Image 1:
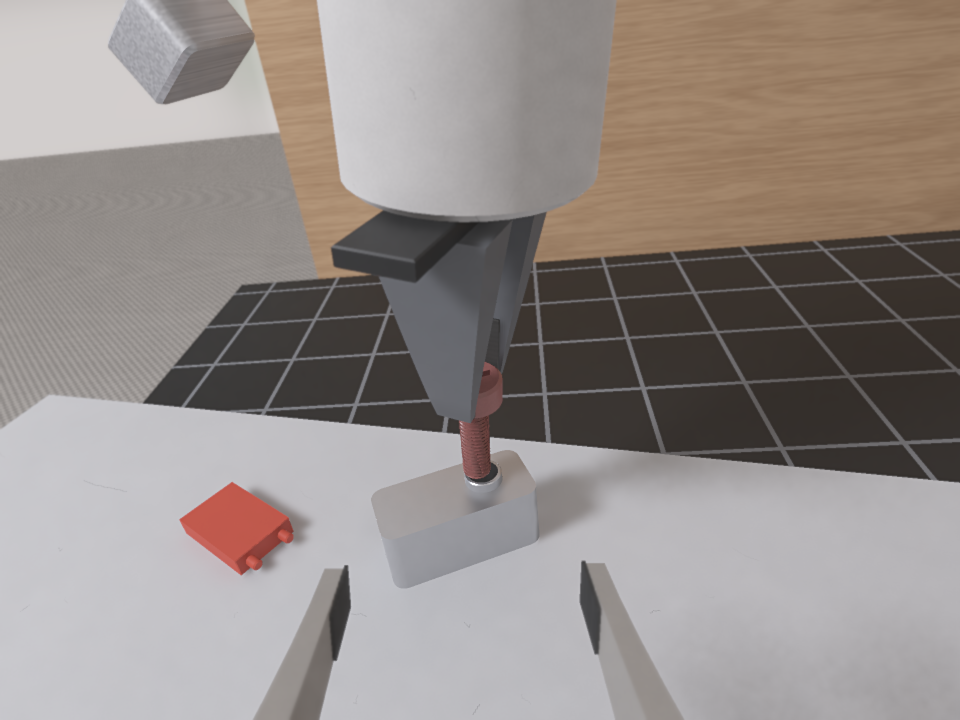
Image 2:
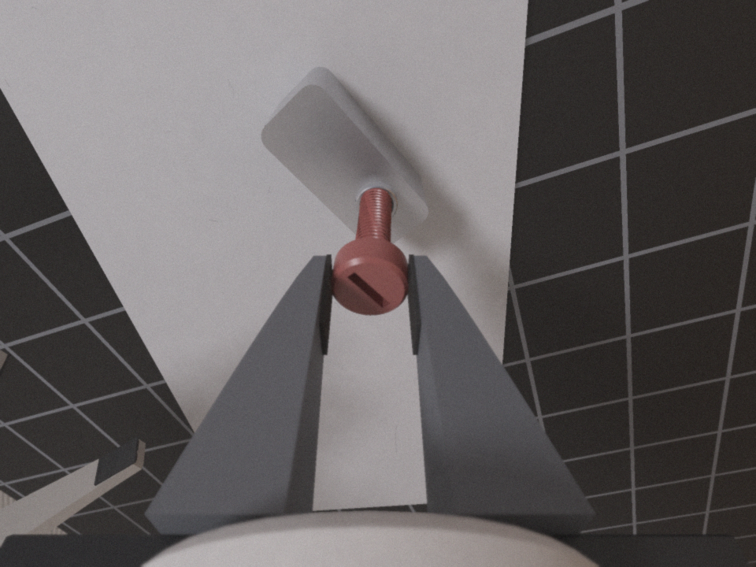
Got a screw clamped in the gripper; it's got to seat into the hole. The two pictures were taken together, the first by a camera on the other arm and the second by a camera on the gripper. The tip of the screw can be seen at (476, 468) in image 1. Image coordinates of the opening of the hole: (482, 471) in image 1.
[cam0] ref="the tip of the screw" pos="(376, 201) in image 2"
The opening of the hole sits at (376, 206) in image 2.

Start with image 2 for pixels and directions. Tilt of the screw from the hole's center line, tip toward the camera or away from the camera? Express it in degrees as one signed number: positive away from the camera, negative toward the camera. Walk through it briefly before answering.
If it were straight, the screw would be seen about 26° from end-on
It's seen about 31° from end-on
Its rear end leans 31 - 26 = 5° away from the camera, so its tip points toward the camera
Answer: -5
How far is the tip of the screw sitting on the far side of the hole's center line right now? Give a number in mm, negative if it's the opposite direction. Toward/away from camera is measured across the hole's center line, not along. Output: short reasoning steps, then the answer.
Image 2: tip at (376, 201), hole at (376, 206)
Image 1: tip at (476, 468), hole at (482, 471)
Let g be the gap along the axis, d the offset away from image 2's camera, and s the offset to the right in image 2
s ≈ -0.1 mm
In image 2 it looks -1.7 mm out along the axis: 0.44 g + 0.9 d = -1.7
In image 1 it looks 1.4 mm out along the axis: 0.73 g - 0.29 d + 0.61 s = 1.4
Solving: g = 1.0 mm, d = -2.4 mm
Answer: -2.4
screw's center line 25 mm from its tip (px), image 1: (474, 425)
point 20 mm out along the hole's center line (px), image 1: (477, 434)
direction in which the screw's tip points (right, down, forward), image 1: [0.04, 0.79, 0.61]
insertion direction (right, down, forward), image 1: [0.10, 0.84, 0.54]
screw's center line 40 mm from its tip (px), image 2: (370, 269)
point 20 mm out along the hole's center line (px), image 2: (377, 232)
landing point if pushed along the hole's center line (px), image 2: (376, 200)
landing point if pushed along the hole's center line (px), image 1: (477, 470)
